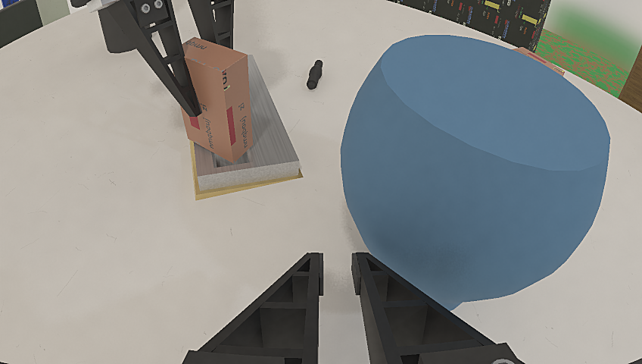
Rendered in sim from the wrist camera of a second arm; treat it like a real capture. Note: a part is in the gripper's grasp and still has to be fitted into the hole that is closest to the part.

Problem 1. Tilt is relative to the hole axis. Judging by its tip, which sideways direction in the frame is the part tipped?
Right
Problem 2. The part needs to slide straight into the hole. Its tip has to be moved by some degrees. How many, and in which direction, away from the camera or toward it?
6 degrees, toward the camera.
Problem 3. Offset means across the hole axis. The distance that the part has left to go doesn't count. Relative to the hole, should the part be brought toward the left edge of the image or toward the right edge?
It should be brought toward the right edge.
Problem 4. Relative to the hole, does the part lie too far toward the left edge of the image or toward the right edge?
It lies too far toward the left edge.
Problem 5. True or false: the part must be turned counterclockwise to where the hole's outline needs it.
False
